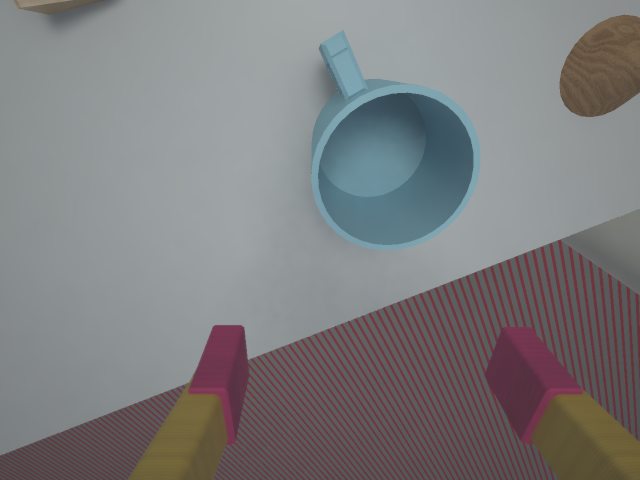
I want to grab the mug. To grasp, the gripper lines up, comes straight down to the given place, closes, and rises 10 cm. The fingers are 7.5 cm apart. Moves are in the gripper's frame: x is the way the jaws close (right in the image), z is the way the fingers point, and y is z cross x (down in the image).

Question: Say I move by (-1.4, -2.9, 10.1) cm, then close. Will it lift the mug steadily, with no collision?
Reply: Yes.

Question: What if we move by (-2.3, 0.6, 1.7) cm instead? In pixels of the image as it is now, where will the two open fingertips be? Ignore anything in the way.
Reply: (192, 327) and (402, 328)

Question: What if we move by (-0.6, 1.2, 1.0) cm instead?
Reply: (237, 354) and (450, 355)

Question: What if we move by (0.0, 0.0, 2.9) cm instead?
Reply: (260, 293) and (455, 294)

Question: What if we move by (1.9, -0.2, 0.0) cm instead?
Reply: (311, 345) and (555, 346)
